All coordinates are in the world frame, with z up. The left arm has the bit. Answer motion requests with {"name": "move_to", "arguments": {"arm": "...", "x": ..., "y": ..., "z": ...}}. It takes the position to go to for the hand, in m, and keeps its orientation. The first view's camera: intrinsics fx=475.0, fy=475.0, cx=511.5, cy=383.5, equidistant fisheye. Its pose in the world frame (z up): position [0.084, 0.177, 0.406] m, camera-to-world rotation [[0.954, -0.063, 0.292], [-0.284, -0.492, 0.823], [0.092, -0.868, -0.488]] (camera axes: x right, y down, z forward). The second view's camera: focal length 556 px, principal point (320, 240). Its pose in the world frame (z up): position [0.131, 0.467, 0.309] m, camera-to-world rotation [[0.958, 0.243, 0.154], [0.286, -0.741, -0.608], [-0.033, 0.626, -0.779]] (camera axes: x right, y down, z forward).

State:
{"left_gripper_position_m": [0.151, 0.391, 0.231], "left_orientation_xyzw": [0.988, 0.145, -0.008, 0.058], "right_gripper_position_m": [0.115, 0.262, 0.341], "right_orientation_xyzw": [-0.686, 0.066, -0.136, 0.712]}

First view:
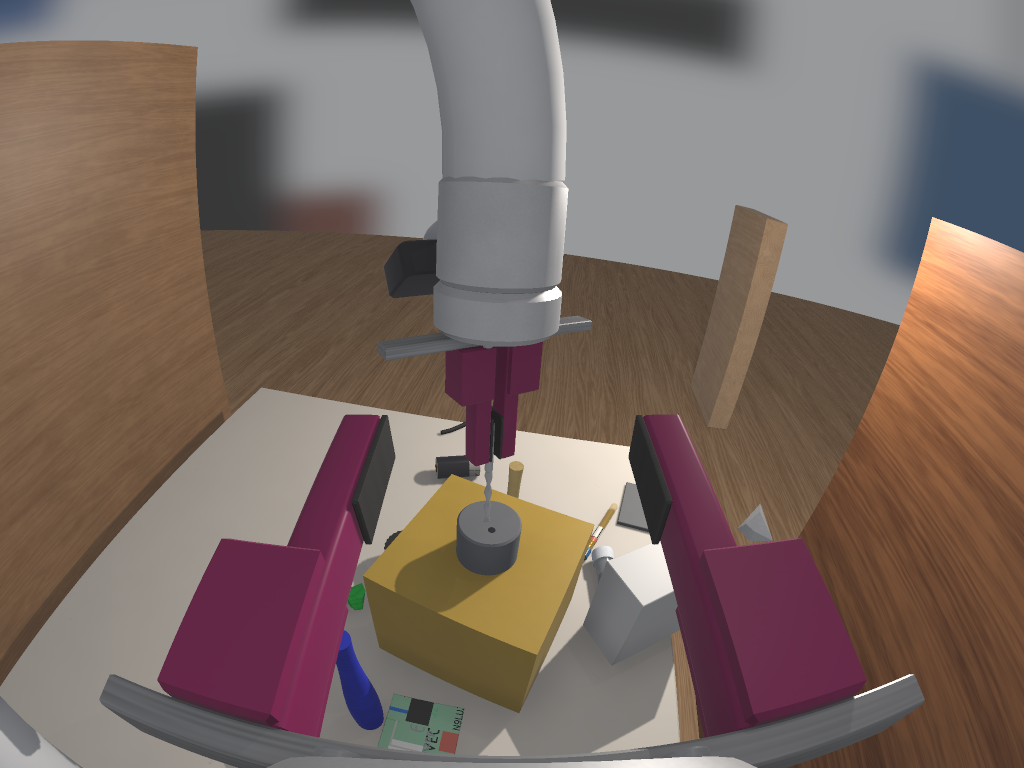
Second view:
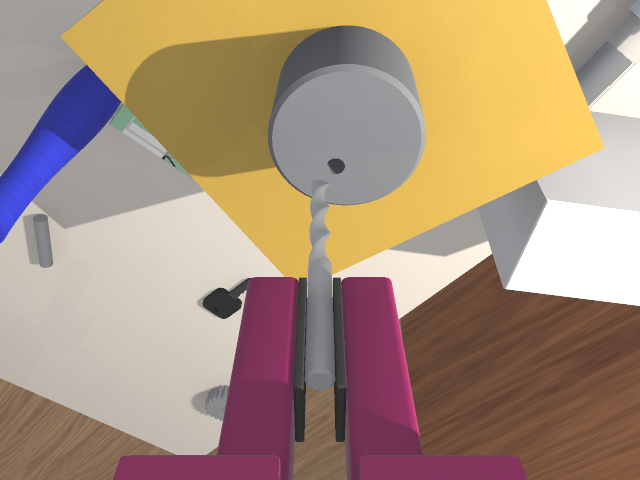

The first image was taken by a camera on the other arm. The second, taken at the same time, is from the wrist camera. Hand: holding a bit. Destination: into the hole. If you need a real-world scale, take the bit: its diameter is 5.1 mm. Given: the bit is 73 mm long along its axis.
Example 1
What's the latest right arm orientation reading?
[-0.686, 0.066, -0.136, 0.712]
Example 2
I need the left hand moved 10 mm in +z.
{"name": "move_to", "arguments": {"arm": "left", "x": 0.151, "y": 0.391, "z": 0.241}}
